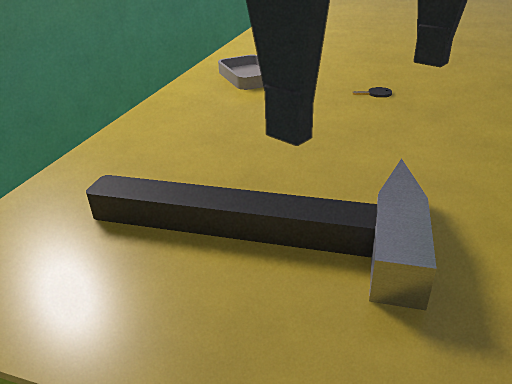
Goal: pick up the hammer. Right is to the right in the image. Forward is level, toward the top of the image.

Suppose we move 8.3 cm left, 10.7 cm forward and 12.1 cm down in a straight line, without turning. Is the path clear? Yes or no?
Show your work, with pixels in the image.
Path of the gripper's tip: (372, 93) to (202, 209)
Height above the table: 13.5 cm to 1.4 cm
Nothing is in the way.
Answer: Yes
